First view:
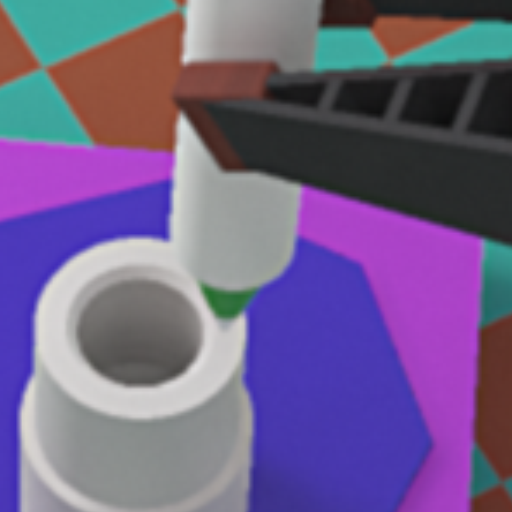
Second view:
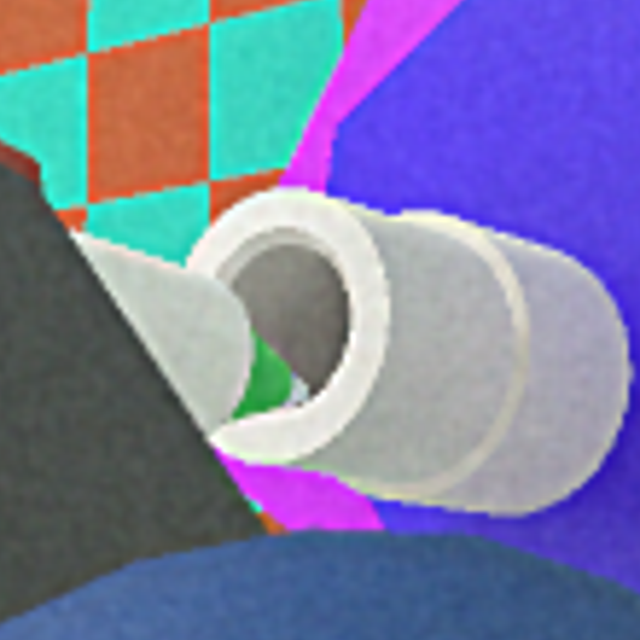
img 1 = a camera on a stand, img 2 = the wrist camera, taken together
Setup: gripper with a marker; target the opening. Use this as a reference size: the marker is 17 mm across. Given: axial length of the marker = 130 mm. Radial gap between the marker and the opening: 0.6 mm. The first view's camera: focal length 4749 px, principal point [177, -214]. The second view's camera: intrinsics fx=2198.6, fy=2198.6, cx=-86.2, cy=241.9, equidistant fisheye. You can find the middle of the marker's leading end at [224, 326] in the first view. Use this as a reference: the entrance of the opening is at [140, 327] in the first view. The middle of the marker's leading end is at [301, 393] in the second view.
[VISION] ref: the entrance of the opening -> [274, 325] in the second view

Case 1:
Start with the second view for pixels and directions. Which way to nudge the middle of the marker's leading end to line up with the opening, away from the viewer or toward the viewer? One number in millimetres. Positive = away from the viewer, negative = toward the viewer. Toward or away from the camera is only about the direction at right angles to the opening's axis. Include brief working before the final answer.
The second view: leading end at [301, 393], opening at [274, 325]
The first view: leading end at [224, 326], opening at [140, 327]
Let g be the gap along the axis, d the offset away from the second view's camera, and s the offset downward in the second view
s ≈ 6.4 mm
In the second view it looks -4.3 mm out along the axis: 0.62 g + 0.78 d - 0.02 s = -4.3
In the first view it looks 11.7 mm across the axis (right is positive): -0.96 d + 0.27 s = 11.7
Solving: g = 6.3 mm, d = -10.4 mm
Final answer: 10.4
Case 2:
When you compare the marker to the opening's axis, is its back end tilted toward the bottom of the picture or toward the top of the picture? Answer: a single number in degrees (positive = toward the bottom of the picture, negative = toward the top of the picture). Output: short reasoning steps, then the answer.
Leading end at [301, 393]
20 mm back along its center line: [183, 361]
If it were straight, that would be at [176, 369]
The difference has a component of 9.2 px toward the top of the picture
At about 10.51 px/mm, that's 9.2 / 10.51 = 0.9 mm
Its back end leans asin(0.9 / 20) = 3° that way, so its leading end points toward the bottom of the picture
Final answer: -3
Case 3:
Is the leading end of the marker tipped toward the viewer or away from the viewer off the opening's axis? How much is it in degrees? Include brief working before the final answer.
Leading end at [301, 393]
20 mm back along its center line: [183, 361]
If it were straight, that would be at [176, 369]
The difference has a component of 4.9 px toward the viewer
At about 7.97 px/mm, that's 4.9 / 7.97 = 0.6 mm
Its back end leans asin(0.6 / 20) = 2° that way, so its leading end points away from the viewer
Final answer: 2° away
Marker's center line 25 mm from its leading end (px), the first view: [234, 220]
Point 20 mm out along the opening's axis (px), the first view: [143, 250]
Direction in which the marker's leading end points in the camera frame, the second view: [0.69, 0.21, 0.69]
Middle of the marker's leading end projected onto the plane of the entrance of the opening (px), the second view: [337, 400]
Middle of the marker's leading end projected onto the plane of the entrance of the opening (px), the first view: [222, 350]
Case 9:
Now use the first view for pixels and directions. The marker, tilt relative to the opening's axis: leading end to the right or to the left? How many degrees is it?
1° left
